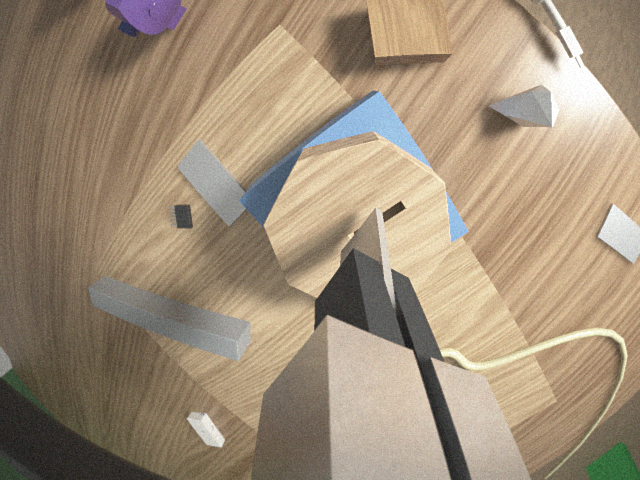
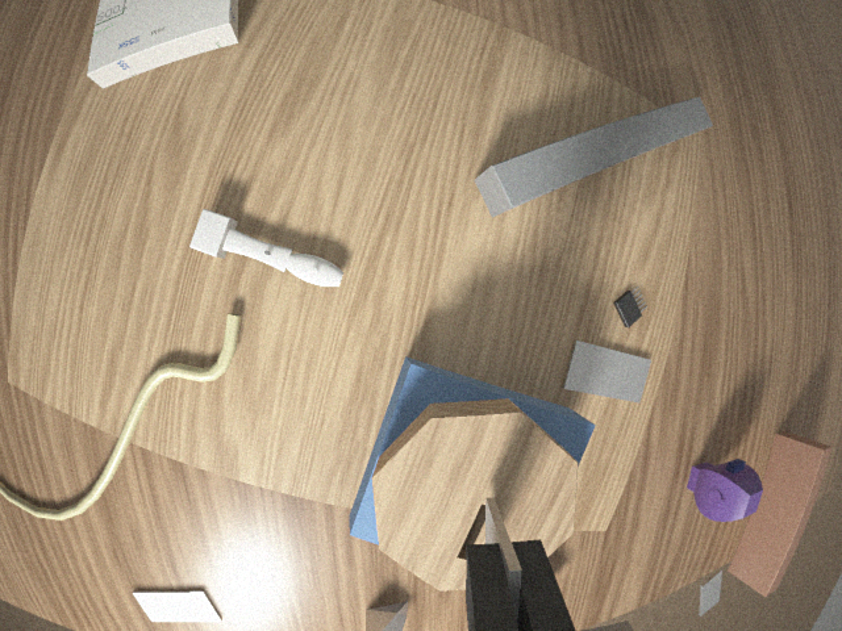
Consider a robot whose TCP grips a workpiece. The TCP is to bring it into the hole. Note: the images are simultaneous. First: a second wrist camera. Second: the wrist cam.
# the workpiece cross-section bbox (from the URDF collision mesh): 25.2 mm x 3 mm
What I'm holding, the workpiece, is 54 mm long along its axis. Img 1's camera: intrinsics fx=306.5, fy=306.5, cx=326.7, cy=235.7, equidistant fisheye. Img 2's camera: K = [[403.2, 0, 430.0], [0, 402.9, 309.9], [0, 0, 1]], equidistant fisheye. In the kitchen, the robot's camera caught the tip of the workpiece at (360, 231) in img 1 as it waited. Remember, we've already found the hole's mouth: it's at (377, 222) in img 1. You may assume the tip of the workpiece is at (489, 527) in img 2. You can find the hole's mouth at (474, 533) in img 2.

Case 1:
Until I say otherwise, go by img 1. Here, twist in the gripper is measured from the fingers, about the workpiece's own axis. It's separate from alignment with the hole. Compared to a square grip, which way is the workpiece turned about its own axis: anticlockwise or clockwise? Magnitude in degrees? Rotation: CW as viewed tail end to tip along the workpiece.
0 deg

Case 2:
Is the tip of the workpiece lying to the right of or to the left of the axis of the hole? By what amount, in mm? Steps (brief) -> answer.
Tip at (360, 231), hole at (377, 222)
Gap along the axis ≈ 5.4 mm
Pushed straight in, it lands at (359, 225)
Its miss has a component of 17.5 px to the left
Scale that way ≈ 2.39 px/mm
Offset = 17.5 / 2.39 = 7.3 mm
Answer: 7.3 mm left

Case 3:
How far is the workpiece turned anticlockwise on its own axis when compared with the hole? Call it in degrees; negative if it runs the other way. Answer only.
21
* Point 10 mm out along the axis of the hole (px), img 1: (379, 233)
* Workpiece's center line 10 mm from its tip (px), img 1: (361, 246)
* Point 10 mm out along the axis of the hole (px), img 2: (477, 546)
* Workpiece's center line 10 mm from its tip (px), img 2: (492, 538)
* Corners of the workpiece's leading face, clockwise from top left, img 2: (485, 497), (493, 497), (492, 555), (485, 556)
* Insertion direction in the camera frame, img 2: [-0.01, 0.01, 1.00]
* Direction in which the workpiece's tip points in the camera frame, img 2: [0.02, 0.11, 0.99]
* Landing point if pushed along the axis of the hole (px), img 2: (487, 520)
